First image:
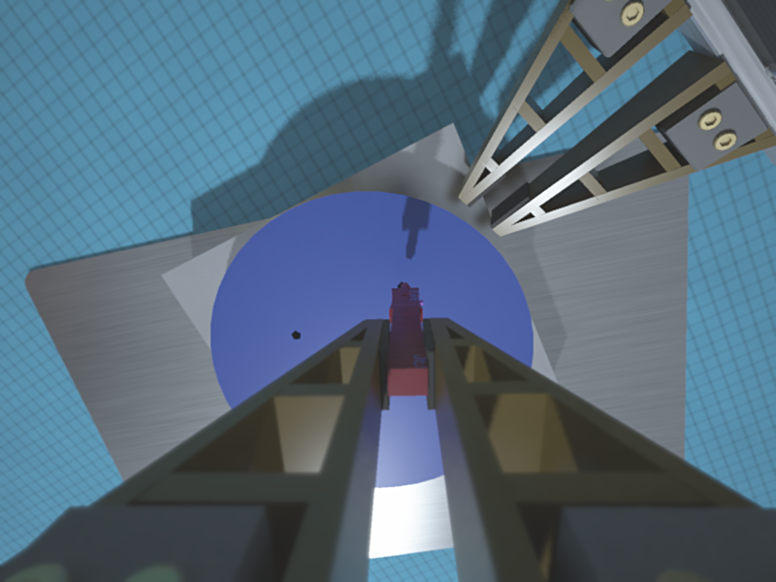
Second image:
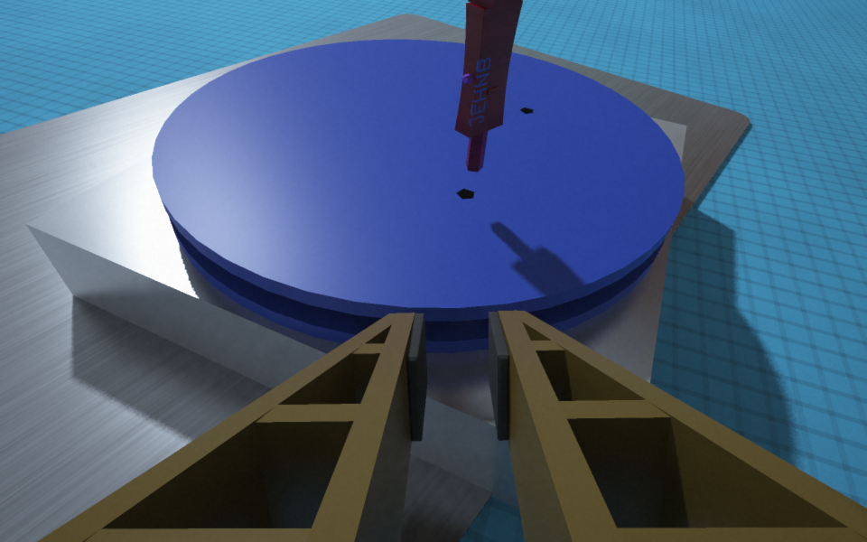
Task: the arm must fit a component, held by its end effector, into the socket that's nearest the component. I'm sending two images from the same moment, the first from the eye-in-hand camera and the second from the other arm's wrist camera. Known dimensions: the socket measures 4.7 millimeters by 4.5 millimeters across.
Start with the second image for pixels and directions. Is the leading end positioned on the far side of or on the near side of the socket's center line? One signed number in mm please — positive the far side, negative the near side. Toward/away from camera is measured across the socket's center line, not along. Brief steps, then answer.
The second image: leading end at (473, 167), socket at (465, 194)
The first image: leading end at (405, 286), socket at (402, 286)
Let g be the gap along the axis, d the offset away from the second image's camera, and s the offset to the right in the second image
s ≈ 1.1 mm
In the second image it looks 6.2 mm out along the axis: 0.83 g + 0.56 d = 6.2
In the first image it looks 1.1 mm across the axis (right is positive): -0.73 d - 0.68 s = 1.1
Solving: g = 9.2 mm, d = -2.5 mm
Answer: -2.5

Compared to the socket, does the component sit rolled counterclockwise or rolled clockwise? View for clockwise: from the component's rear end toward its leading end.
clockwise

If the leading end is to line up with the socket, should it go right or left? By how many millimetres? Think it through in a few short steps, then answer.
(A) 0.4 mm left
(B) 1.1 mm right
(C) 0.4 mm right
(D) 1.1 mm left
Leading end at (473, 167), socket at (465, 194)
Gap along the axis ≈ 9.2 mm
Pushed straight in, it lands at (469, 200)
Its miss has a component of 4.5 px right
Scale that way ≈ 4.04 px/mm
Offset = 4.5 / 4.04 = 1.1 mm
Answer: D

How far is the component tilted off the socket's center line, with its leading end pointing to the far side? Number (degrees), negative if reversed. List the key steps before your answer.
If it were straight, the component would be seen about 59° from end-on
It's seen about 59° from end-on
Its rear end leans 59 - 59 = 0°
Answer: 0
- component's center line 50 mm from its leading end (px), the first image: (406, 335)
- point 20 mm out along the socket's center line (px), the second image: (475, 118)
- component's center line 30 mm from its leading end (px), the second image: (491, 30)
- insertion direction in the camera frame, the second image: [-0.05, 0.73, 0.69]
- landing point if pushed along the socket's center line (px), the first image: (405, 281)
